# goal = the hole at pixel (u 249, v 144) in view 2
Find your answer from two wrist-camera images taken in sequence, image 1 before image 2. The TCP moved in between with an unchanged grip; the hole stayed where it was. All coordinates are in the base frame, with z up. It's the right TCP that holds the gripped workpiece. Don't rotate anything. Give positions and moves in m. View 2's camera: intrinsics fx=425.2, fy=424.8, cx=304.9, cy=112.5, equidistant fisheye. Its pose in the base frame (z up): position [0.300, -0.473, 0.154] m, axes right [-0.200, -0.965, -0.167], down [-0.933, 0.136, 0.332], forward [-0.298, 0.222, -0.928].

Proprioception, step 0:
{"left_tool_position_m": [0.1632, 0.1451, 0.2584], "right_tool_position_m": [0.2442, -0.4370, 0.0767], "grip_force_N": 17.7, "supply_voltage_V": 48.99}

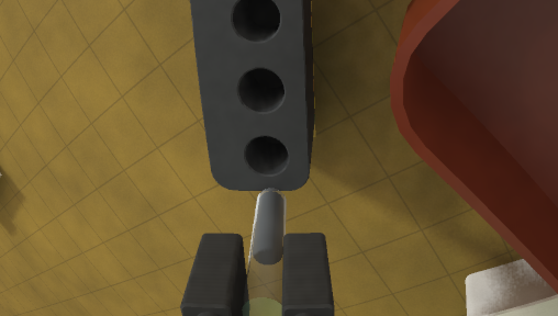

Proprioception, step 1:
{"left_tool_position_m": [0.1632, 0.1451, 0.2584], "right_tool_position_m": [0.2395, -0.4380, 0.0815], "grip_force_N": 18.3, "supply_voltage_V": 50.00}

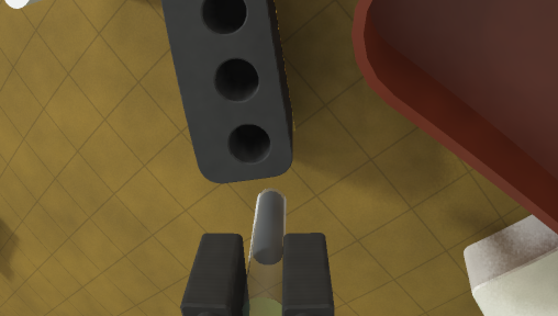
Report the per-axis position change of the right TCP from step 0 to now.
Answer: [-0.0047, -0.0010, 0.0048]
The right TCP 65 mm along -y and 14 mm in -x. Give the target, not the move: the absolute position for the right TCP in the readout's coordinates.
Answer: [0.2255, -0.5030, 0.0815]
